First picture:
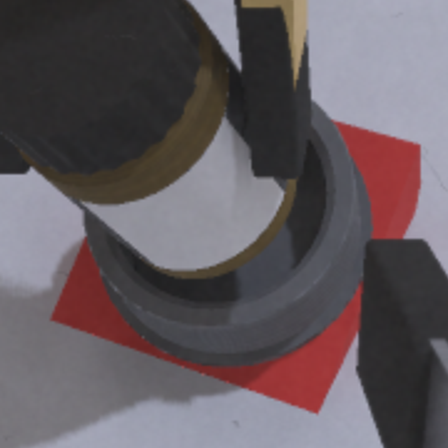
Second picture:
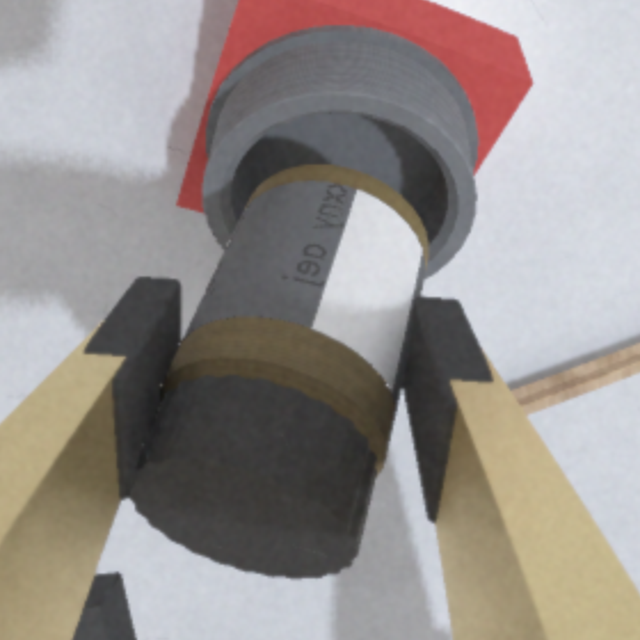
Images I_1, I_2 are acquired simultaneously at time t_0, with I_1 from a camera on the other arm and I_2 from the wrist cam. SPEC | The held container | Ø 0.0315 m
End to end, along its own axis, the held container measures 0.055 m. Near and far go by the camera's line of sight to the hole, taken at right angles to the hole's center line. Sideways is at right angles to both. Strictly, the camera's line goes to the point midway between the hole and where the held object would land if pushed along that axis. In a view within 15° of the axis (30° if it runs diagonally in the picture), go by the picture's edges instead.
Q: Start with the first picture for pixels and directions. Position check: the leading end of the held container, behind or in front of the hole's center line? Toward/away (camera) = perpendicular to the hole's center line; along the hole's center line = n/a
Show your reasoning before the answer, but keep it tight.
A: The first picture: leading end at (209, 193), hole at (215, 195)
The second picture: leading end at (337, 234), hole at (339, 210)
Let g be the gap along the axis, d the offset away from the first picture's camera, and s the offset to the right in the first picture
s ≈ -0.8 mm
In the first picture it looks 0.6 mm out along the axis: 0.4 g + 0.91 d = 0.6
In the second picture it looks 4.1 mm out along the axis: 0.65 g - 0.68 d - 0.32 s = 4.1
Solving: g = 4.5 mm, d = -1.3 mm
Final answer: in front
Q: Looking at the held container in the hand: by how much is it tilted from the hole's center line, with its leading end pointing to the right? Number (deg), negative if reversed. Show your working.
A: Leading end at (209, 193)
50 mm back along its center line: (77, 49)
If it were straight, that would be at (144, 50)
The difference has a component of 61.4 px to the left
At about 7.65 px/mm, that's 61.4 / 7.65 = 8.0 mm
Its tail end leans asin(8.0 / 50) = 9° that way, so its leading end points to the right
Final answer: 9
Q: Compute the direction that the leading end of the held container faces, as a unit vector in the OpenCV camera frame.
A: [0.39, 0.28, 0.88]
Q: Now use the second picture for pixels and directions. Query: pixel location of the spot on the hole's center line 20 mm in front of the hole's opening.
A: (335, 296)
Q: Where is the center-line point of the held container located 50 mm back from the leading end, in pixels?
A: (250, 492)
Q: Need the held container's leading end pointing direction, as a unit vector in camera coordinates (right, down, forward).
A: [0.23, -0.75, 0.62]
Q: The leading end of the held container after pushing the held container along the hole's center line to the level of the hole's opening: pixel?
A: (337, 216)
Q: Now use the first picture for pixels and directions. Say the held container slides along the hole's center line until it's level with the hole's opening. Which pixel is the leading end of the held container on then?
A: (214, 203)
